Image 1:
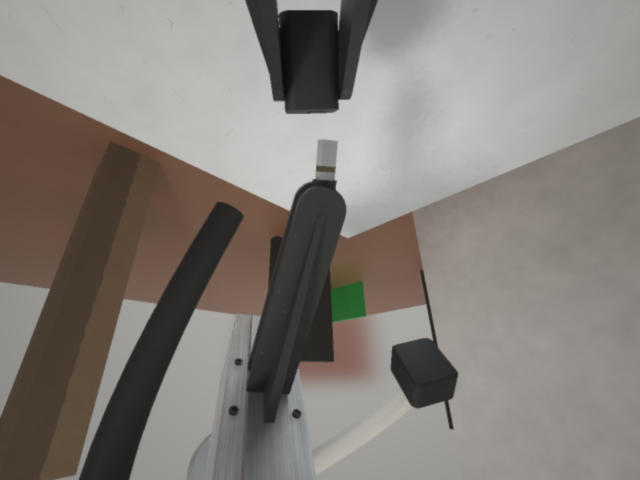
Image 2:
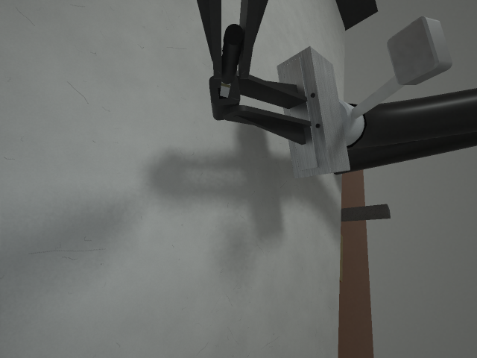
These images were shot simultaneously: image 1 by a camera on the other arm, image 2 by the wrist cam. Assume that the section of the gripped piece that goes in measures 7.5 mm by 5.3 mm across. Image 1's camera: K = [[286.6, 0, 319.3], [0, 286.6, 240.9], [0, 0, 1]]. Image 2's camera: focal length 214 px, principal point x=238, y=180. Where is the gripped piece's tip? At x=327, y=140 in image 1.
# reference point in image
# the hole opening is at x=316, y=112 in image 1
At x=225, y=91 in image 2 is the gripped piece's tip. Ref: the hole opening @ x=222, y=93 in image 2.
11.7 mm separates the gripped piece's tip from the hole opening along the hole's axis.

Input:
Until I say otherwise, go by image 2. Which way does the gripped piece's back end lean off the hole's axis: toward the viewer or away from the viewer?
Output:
Away

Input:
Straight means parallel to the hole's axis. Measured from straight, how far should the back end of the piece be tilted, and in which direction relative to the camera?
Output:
7°, toward the camera

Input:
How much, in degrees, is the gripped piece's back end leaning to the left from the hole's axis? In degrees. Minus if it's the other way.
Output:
-4

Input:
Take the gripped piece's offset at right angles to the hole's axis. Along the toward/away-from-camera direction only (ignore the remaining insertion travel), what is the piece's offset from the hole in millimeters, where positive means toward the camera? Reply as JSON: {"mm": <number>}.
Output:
{"mm": 4}

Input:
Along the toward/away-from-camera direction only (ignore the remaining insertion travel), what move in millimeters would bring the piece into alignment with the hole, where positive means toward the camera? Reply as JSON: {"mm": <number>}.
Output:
{"mm": -4}

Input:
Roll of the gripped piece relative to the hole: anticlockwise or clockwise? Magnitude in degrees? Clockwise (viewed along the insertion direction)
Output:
Clockwise, 21°

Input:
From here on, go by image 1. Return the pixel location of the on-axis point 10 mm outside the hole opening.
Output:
x=317, y=136

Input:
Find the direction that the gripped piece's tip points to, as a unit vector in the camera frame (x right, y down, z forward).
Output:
[0.07, -0.97, -0.25]

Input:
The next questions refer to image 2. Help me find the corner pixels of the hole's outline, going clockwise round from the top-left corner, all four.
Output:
x=217, y=87, x=226, y=87, x=227, y=98, x=219, y=99

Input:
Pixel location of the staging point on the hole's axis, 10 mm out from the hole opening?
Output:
x=222, y=86

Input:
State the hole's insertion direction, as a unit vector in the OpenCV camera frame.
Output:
[-0.09, 0.05, 1.00]

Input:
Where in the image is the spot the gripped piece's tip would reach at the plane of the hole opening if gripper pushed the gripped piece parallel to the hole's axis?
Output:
x=224, y=99

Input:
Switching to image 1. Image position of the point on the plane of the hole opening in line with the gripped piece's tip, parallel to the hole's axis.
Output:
x=327, y=111

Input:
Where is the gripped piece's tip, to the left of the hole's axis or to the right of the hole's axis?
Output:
Right

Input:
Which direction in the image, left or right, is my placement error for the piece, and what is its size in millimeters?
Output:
Right, 5 mm
